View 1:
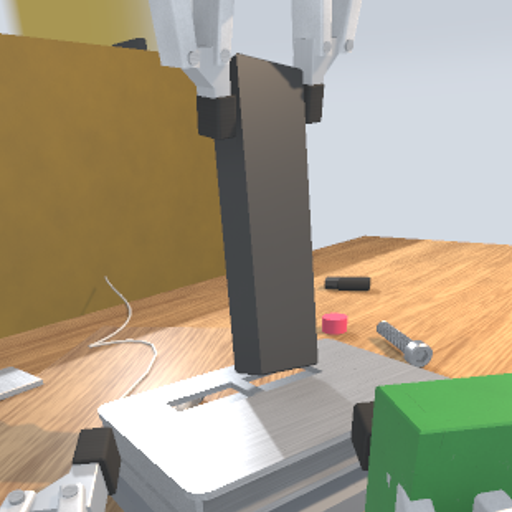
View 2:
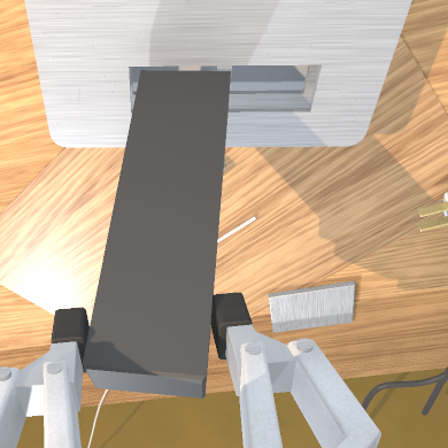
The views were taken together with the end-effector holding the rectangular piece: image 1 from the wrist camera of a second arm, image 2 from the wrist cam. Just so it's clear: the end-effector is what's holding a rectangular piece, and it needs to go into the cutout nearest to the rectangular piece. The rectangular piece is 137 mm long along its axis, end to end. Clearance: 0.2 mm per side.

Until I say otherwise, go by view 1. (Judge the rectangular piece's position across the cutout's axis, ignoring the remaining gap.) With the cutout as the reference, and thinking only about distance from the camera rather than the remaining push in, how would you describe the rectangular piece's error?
Closer to the camera than the target
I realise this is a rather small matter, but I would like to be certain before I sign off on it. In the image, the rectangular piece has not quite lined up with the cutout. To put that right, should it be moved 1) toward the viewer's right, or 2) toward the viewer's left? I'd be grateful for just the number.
1
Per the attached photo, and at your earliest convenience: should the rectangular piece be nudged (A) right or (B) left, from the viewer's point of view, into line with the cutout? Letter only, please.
A
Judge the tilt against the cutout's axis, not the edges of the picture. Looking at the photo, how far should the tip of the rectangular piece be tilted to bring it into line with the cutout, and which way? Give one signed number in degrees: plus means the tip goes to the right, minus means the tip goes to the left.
-3.6°
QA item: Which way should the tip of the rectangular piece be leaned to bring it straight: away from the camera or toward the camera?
The tip should be leaned 14.3° away from the camera.
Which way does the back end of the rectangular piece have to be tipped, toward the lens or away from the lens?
Toward the lens
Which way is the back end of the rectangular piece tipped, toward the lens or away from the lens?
Away from the lens
